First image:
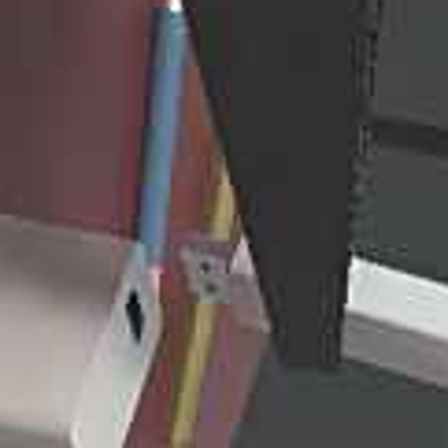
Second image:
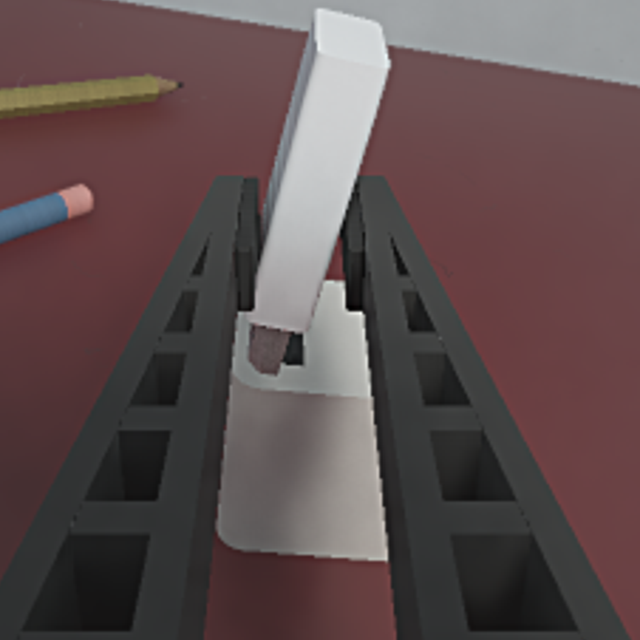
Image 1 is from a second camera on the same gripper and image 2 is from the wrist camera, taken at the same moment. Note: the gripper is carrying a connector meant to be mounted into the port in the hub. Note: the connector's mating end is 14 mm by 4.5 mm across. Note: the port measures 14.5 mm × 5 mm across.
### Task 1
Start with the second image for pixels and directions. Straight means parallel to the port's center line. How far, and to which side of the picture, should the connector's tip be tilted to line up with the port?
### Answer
8° to the right
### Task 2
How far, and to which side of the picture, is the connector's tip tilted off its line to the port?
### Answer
8° to the left
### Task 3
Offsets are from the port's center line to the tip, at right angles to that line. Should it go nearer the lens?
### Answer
No
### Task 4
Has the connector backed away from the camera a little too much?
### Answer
No
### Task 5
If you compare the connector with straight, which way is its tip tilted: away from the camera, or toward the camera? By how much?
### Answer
Away from the camera, 2 degrees
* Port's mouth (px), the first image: (135, 316)
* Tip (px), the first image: (190, 258)
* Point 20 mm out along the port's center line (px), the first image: (247, 339)
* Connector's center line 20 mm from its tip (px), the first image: (304, 294)
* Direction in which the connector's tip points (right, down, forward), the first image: [-0.94, -0.29, 0.20]
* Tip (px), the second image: (263, 342)
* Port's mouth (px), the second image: (288, 337)
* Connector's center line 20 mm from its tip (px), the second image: (295, 229)
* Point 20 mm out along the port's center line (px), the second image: (301, 234)
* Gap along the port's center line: 10 mm
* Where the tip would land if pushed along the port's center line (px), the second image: (257, 397)
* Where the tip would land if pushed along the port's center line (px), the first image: (130, 246)
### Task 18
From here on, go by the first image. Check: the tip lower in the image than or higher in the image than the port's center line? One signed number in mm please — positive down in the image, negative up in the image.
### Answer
-11
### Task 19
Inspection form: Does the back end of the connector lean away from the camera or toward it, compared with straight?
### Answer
The back end leans 6° toward the camera.
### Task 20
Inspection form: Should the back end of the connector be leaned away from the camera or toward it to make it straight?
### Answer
The back end should be leaned 6° away from the camera.
